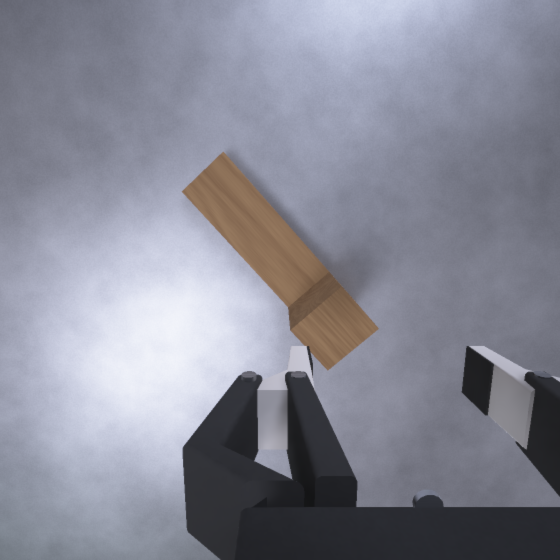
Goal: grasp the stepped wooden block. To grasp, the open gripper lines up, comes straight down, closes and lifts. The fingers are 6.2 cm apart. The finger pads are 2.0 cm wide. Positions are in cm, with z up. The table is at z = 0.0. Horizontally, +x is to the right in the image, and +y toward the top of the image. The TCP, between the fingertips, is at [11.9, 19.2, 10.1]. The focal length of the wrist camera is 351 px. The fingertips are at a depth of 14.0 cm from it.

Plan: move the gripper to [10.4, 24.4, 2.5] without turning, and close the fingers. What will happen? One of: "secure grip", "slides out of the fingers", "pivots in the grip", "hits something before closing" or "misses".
misses

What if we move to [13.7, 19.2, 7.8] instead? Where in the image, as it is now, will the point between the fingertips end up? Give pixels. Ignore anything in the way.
[410, 347]

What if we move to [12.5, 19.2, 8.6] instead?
[390, 354]

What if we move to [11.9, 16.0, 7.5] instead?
[366, 407]

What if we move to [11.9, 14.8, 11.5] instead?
[390, 492]

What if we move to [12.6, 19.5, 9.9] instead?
[401, 360]

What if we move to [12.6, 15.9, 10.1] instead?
[397, 443]

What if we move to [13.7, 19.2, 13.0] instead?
[469, 409]
